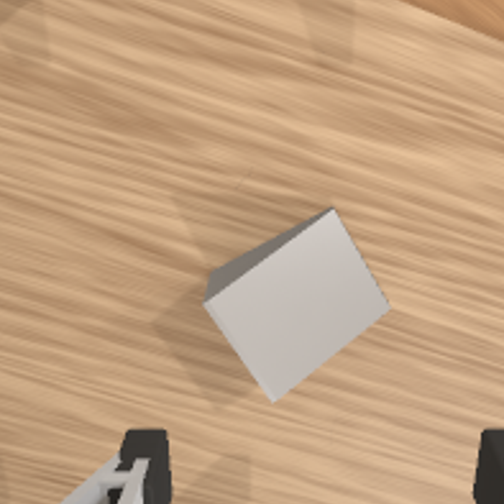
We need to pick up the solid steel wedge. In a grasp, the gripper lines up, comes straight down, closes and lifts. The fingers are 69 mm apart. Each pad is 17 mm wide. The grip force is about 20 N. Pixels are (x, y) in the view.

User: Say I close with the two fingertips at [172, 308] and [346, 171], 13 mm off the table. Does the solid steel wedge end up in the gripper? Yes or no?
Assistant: No
